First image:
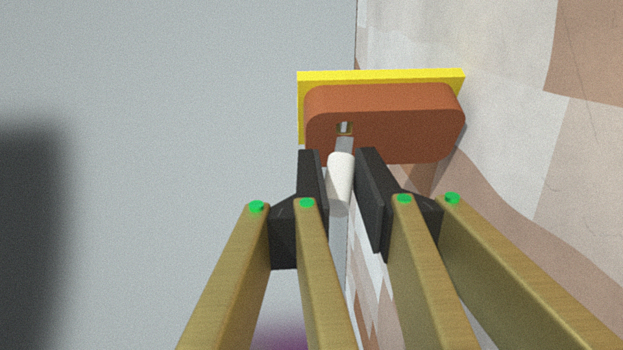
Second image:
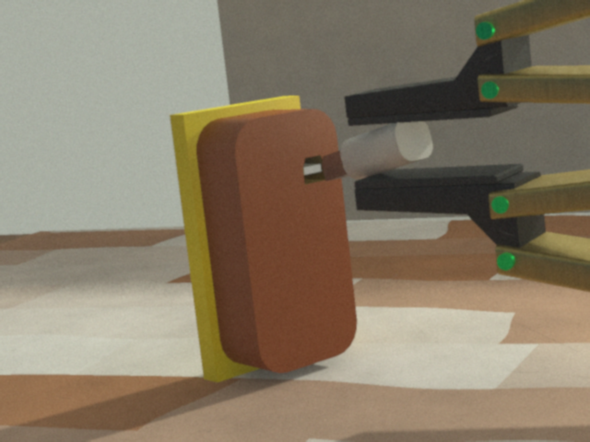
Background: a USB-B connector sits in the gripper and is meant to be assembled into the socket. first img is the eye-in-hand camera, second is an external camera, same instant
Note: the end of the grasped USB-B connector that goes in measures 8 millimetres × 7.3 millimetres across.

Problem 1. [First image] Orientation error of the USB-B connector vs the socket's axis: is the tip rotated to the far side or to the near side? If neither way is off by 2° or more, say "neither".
far side
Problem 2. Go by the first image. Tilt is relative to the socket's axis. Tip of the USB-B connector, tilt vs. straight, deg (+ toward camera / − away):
-3°
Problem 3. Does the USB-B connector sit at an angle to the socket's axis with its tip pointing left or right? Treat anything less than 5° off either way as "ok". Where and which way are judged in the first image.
right
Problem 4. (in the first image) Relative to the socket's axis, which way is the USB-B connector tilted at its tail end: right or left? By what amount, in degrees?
left, 13°
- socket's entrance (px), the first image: (344, 128)
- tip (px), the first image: (344, 142)
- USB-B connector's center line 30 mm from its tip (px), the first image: (336, 195)
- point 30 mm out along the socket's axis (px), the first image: (353, 178)
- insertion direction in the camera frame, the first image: [-0.07, -0.78, 0.62]
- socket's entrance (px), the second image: (314, 169)
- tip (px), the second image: (332, 167)
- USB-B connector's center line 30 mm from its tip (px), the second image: (399, 144)
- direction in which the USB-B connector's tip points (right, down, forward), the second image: [-0.58, 0.18, 0.80]
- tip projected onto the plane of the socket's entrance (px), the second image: (313, 166)
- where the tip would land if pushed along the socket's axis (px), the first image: (342, 128)
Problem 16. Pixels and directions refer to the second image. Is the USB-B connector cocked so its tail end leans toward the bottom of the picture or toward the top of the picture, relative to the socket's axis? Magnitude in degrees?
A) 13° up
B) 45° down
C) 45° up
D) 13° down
A
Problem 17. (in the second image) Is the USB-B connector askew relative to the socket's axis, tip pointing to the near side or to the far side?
far side
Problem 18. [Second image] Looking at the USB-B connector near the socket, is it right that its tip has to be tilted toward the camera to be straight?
Yes
